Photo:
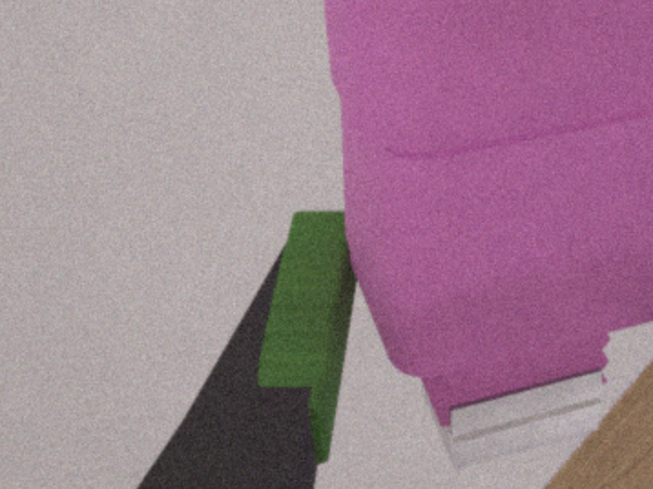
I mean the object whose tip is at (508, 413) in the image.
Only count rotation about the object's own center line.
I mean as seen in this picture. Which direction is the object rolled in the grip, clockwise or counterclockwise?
counterclockwise
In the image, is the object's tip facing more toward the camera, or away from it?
away
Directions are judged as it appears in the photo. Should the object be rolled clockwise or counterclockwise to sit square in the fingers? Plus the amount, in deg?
clockwise, 20 degrees
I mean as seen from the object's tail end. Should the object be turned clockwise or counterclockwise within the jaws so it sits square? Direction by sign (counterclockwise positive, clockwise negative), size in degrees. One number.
-20
